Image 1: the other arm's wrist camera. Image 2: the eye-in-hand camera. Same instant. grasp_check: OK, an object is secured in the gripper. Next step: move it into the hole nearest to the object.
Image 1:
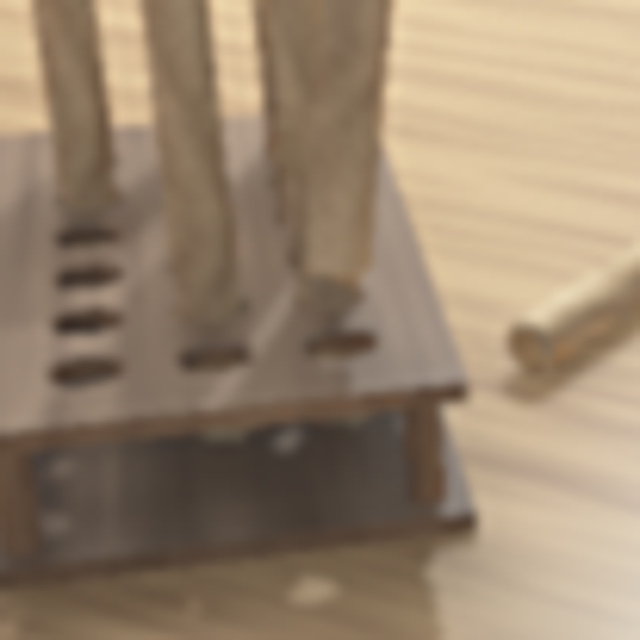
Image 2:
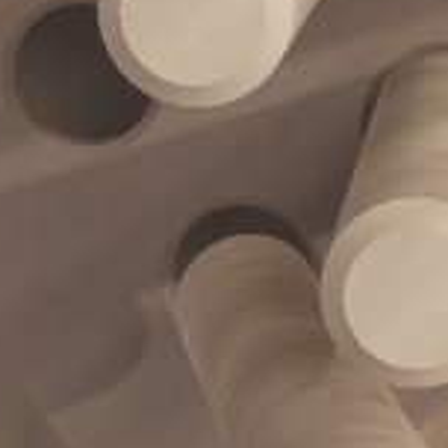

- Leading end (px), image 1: [336, 276]
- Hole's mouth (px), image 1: [340, 343]
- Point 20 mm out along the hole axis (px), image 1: [327, 196]
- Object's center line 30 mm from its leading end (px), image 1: [355, 37]
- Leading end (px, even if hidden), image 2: [245, 300]
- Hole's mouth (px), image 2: [241, 277]
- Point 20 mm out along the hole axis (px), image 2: [205, 354]
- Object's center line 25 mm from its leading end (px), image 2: [312, 429]
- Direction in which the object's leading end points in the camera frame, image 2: [-0.23, -0.18, 0.96]
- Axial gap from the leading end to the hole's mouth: 8.8 mm
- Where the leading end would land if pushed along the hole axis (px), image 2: [259, 269]
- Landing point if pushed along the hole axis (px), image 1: [341, 339]

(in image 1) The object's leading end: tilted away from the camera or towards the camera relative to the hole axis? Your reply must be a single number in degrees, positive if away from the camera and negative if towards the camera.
-9

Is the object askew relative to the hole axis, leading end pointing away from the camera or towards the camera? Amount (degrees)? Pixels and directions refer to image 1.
Towards, 9°

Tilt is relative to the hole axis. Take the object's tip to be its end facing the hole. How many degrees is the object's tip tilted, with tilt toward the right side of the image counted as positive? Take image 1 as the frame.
-9°

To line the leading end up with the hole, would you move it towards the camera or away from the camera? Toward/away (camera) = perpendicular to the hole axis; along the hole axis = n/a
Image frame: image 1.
Towards

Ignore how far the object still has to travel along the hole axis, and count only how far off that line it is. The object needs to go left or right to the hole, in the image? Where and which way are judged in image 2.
Left
